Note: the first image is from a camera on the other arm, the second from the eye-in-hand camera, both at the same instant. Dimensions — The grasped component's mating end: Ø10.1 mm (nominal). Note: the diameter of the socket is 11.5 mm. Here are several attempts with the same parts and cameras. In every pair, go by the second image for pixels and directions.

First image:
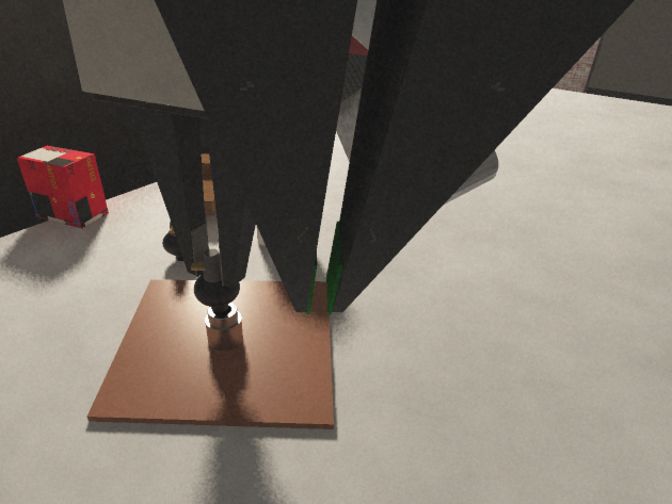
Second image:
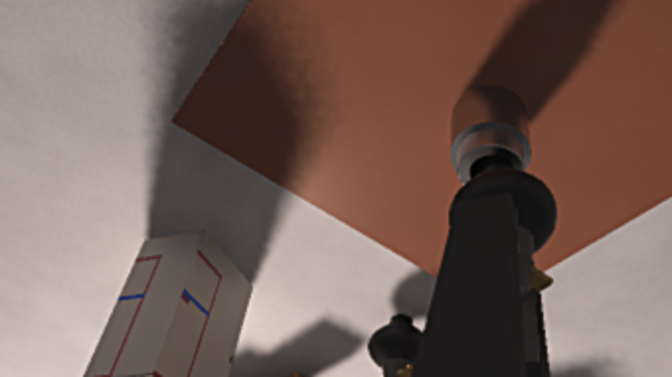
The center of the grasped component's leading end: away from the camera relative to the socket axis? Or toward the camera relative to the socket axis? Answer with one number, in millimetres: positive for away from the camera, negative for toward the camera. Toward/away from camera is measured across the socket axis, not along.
-0.4
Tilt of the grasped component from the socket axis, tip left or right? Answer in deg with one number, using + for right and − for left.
-2.6
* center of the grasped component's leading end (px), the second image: (498, 178)

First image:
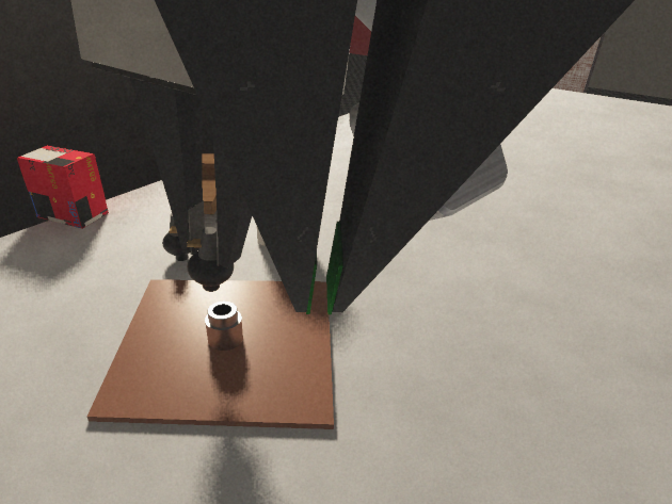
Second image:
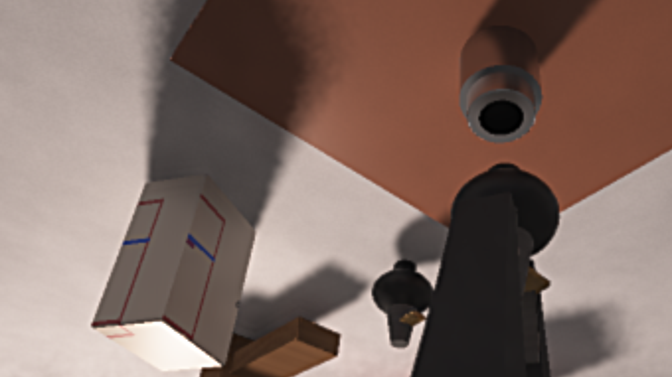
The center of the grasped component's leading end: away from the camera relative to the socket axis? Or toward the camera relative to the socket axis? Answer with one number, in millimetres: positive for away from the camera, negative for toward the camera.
7.7
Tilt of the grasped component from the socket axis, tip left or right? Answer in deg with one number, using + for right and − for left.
1.1
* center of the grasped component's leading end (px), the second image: (504, 177)

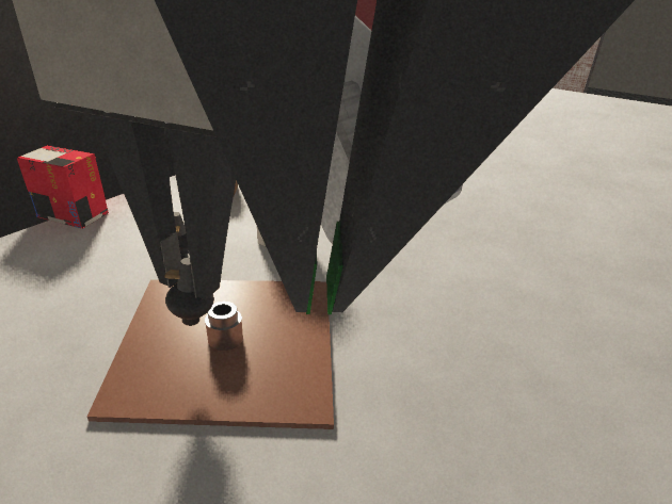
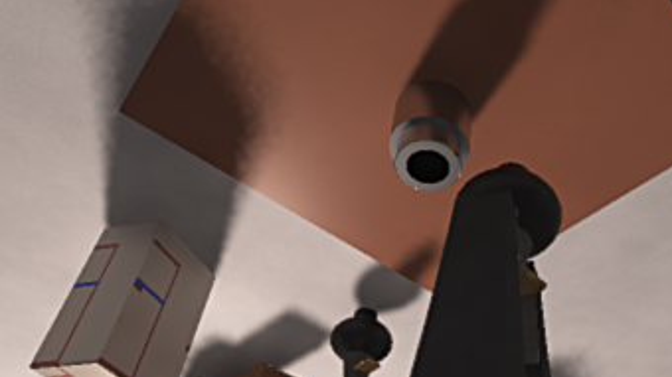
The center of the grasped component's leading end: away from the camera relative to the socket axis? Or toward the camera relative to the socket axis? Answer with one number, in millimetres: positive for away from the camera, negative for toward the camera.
-1.3
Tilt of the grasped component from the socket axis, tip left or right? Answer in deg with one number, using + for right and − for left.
5.5
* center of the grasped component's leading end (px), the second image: (511, 177)

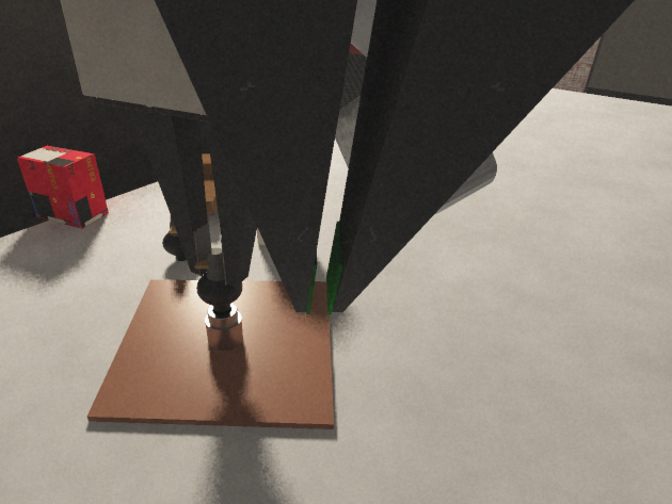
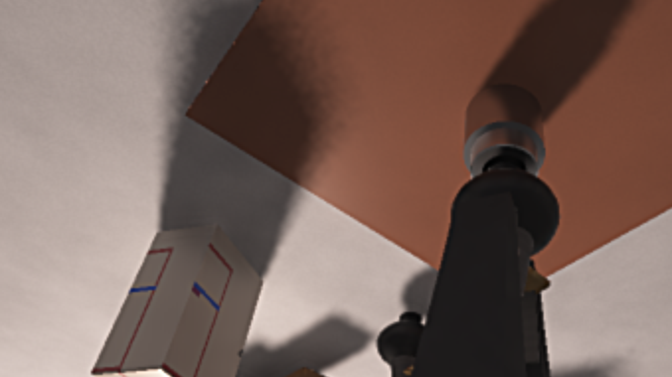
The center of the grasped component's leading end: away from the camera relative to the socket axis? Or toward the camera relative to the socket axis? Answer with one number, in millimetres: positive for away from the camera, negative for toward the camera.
0.0
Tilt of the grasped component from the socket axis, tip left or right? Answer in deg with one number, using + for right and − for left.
0.0
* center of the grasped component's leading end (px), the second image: (504, 177)

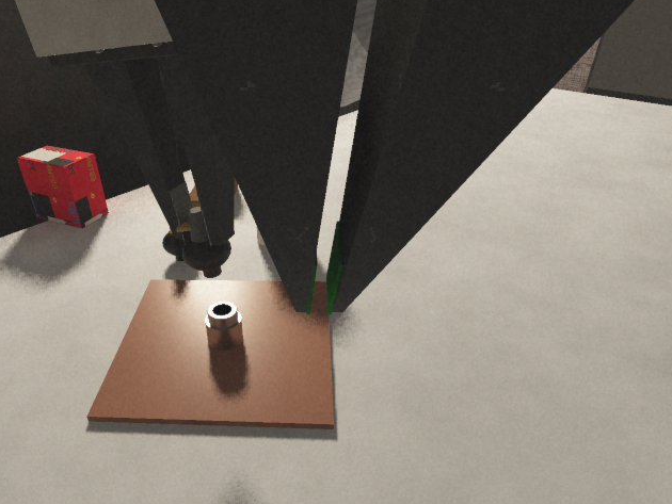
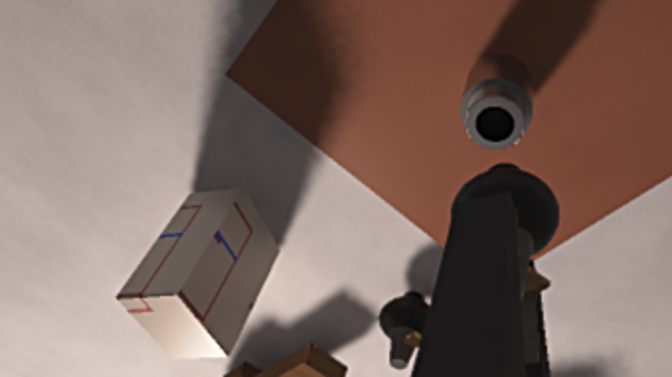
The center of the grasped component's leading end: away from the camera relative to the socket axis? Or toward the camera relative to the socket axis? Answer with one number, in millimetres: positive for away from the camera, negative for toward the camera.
-1.8
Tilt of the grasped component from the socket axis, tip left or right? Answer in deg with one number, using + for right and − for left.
-4.7
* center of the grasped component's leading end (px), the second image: (504, 177)

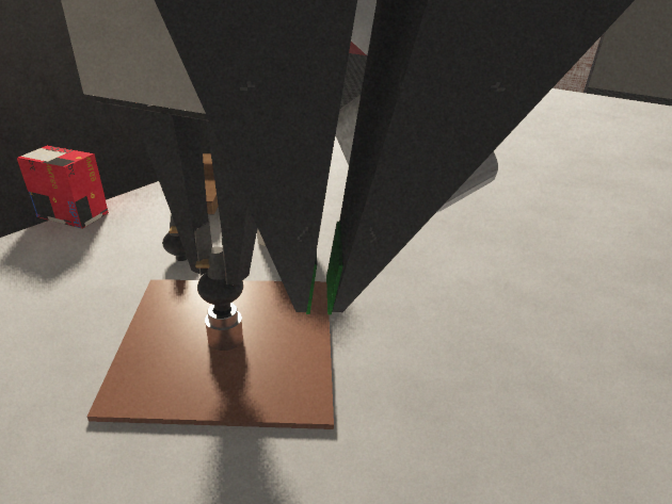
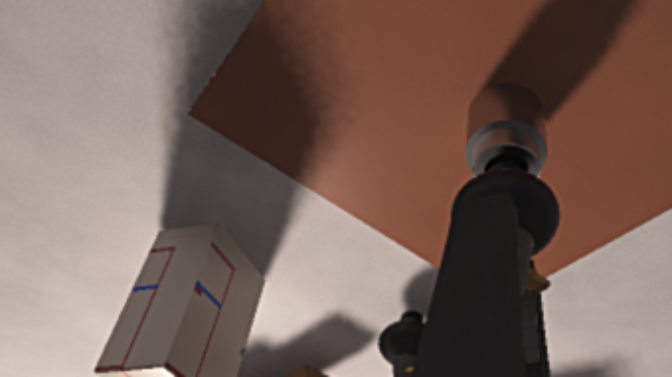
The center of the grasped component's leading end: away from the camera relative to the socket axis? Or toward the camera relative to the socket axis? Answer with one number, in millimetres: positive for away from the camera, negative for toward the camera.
-0.1
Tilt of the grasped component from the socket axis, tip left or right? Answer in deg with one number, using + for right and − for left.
0.3
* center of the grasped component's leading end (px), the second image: (505, 177)
